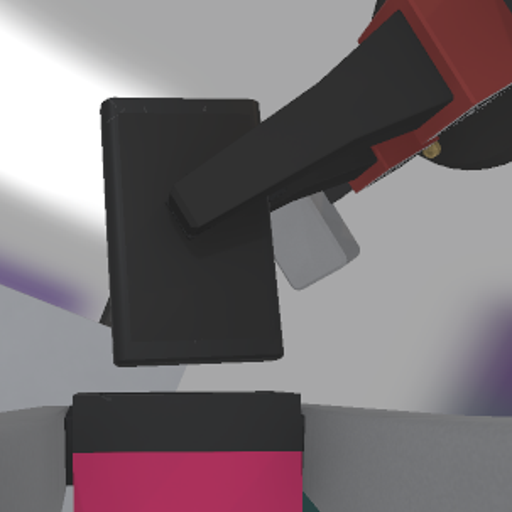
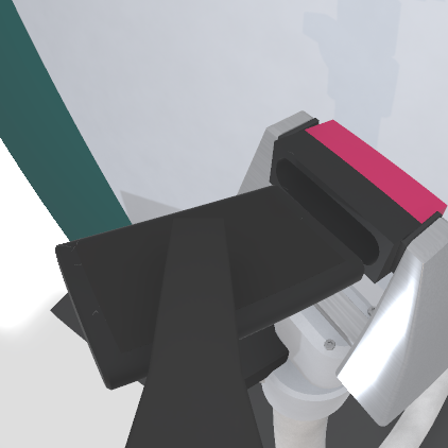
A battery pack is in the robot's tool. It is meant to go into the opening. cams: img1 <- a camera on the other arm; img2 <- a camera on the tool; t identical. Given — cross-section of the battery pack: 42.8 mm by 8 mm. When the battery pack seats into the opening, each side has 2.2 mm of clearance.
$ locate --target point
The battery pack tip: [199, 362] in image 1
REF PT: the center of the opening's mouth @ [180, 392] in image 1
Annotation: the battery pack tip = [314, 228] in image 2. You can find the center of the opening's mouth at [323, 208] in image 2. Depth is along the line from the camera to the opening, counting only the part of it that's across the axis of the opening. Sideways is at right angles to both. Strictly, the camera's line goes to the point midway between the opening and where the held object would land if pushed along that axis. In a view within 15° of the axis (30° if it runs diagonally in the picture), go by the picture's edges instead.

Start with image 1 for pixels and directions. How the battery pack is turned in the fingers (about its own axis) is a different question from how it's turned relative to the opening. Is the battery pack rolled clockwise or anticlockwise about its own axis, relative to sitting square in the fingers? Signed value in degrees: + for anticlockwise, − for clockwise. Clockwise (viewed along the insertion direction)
5
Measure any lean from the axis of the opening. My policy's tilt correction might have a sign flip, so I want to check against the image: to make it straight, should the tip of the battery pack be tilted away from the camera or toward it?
The tip should be tilted away from the camera.
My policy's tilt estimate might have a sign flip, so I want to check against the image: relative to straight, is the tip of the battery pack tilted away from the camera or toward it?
The tip is tilted toward the camera.
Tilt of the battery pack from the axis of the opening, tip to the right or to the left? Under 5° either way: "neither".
neither
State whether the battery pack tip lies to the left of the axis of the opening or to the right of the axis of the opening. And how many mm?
Right, 4.6 mm
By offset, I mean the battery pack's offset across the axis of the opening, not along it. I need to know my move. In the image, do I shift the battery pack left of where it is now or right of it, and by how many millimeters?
Left of it, 4.6 mm
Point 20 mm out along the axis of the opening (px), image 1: [179, 313]
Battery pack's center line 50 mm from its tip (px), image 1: [184, 174]
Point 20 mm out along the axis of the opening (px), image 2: [271, 234]
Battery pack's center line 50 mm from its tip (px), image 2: [154, 286]
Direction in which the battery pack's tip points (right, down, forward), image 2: [0.88, -0.22, 0.43]
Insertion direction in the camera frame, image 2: [0.86, -0.33, 0.38]
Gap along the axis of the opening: 7.6 mm
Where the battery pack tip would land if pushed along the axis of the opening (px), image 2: [333, 218]
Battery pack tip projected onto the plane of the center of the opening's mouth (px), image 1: [199, 392]
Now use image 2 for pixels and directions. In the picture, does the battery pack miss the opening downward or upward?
It misses downward in the picture.
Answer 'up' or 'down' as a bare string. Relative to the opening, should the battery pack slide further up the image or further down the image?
up
